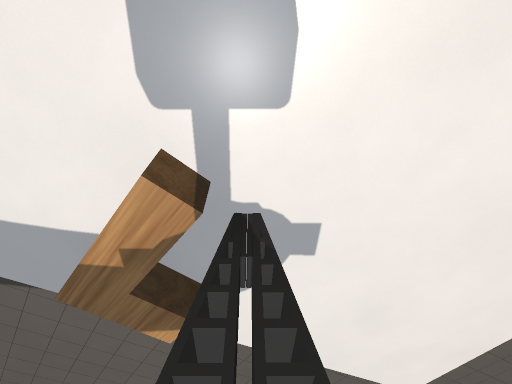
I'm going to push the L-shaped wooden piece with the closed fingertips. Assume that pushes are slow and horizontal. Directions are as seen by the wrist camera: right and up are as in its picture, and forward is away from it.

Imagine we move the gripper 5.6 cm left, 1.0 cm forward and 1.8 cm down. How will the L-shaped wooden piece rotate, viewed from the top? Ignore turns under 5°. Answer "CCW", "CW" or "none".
CCW
